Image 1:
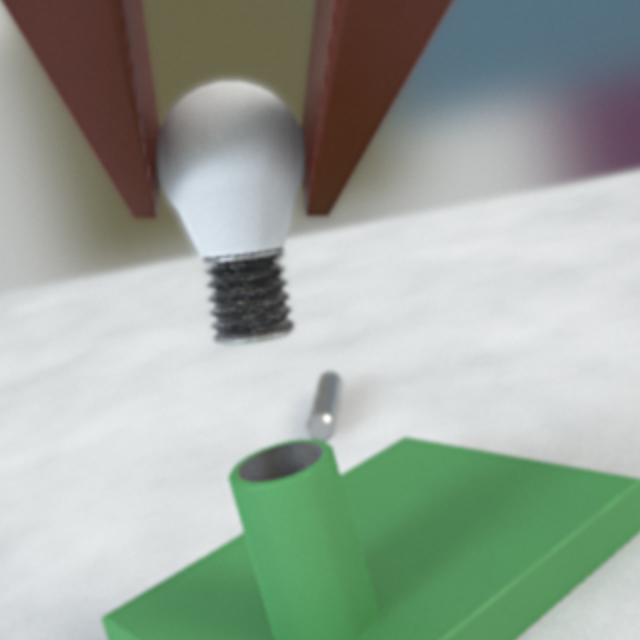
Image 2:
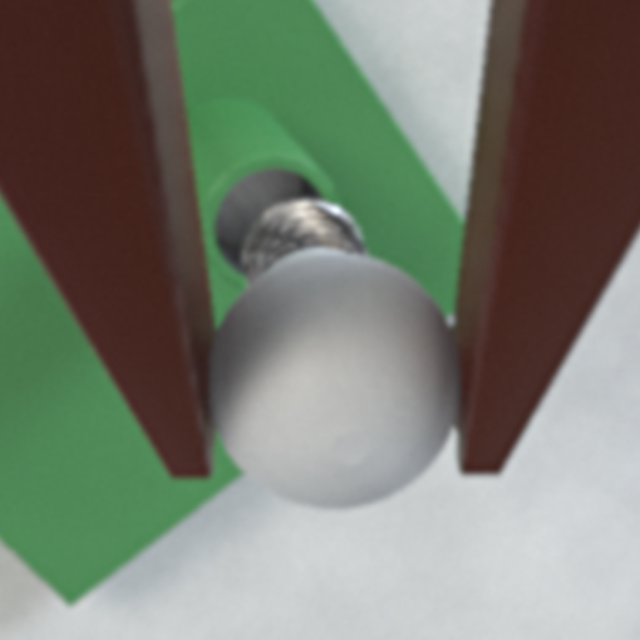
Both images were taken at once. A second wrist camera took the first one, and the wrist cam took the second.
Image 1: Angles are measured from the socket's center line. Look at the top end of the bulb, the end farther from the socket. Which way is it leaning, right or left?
Right
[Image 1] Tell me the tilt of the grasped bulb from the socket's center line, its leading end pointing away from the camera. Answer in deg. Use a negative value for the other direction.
-4
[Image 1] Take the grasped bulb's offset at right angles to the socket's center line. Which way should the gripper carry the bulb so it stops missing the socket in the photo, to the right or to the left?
It should carry it to the left.
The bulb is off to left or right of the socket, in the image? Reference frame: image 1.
Right
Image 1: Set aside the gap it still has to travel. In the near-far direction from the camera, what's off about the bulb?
It's too near the camera.
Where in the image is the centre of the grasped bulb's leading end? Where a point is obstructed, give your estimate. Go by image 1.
(253, 336)
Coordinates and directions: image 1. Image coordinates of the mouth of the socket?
(280, 461)
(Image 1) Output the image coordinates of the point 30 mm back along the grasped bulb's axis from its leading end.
(226, 123)
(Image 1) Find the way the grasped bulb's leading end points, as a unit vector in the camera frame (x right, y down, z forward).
[0.13, 0.99, -0.01]
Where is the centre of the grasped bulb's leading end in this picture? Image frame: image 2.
(303, 253)
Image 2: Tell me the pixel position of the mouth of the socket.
(271, 225)
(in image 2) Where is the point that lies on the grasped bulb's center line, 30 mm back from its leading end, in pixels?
(342, 410)
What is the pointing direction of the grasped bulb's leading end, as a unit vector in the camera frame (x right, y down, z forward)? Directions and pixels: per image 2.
[-0.13, -0.52, 0.84]
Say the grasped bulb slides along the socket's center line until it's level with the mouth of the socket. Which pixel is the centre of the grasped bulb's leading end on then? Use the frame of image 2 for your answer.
(258, 193)
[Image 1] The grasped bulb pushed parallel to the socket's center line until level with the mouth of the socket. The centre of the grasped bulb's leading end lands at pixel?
(291, 468)
